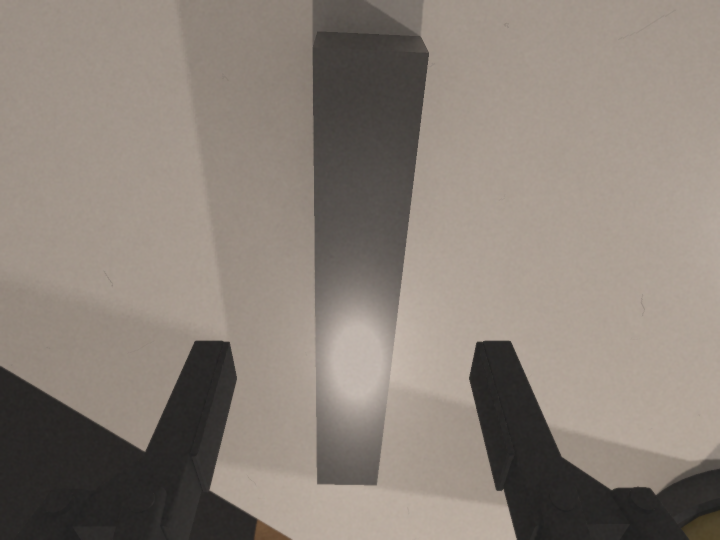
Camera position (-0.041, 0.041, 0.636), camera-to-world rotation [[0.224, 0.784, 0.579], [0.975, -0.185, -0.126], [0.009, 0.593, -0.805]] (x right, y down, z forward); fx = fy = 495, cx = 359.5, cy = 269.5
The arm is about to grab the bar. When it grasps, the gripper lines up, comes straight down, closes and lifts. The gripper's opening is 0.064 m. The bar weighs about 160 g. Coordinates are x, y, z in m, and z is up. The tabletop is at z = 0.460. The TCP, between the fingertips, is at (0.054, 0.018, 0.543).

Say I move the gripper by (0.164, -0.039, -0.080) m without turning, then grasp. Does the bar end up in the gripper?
Yes
